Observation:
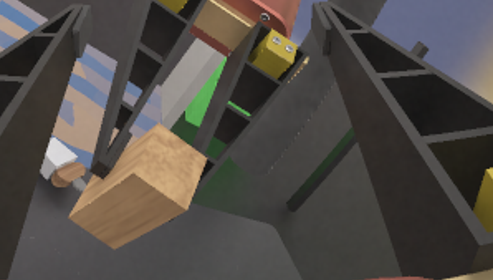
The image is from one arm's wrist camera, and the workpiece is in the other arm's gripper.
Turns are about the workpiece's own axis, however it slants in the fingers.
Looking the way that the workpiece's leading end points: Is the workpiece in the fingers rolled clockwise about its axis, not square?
no

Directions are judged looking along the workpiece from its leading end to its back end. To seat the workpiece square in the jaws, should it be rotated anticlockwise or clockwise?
anticlockwise
